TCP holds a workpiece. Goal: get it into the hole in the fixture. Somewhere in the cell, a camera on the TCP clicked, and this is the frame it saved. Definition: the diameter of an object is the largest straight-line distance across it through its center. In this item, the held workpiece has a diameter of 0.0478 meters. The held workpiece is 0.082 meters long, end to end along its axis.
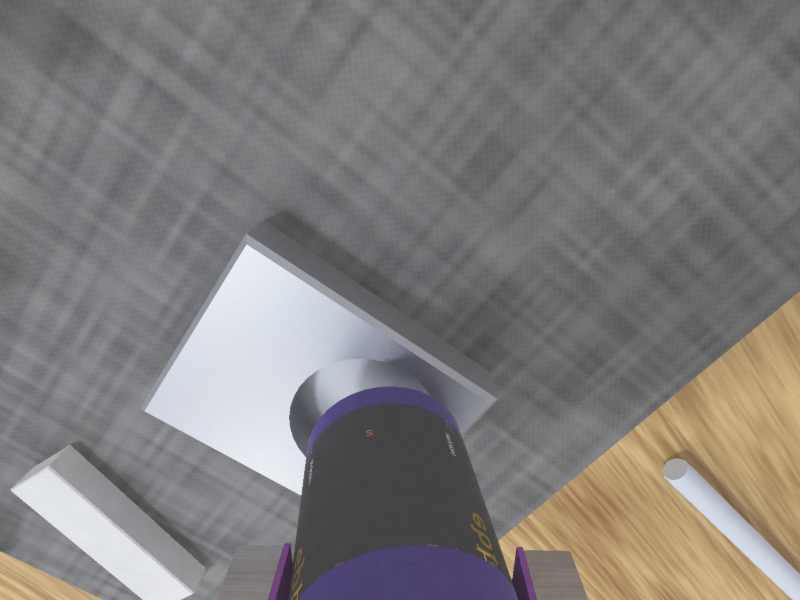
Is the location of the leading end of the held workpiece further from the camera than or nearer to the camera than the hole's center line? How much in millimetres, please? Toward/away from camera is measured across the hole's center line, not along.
Further, 1 mm
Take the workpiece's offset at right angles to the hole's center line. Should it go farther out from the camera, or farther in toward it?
Farther in toward the camera, 1 mm.
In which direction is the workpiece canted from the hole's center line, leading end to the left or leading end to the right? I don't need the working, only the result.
Left
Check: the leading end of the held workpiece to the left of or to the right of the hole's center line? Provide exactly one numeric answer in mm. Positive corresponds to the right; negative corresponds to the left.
+8
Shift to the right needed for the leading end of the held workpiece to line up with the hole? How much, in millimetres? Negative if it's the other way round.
-8
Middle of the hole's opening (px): x=363, y=423
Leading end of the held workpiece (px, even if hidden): x=385, y=448
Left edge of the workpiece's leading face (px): x=314, y=447
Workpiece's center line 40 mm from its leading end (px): x=397, y=561
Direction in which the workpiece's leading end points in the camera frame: [-0.10, -0.38, 0.92]
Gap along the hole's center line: 10 mm
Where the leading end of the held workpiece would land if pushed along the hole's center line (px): x=386, y=428
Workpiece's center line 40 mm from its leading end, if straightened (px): x=377, y=562
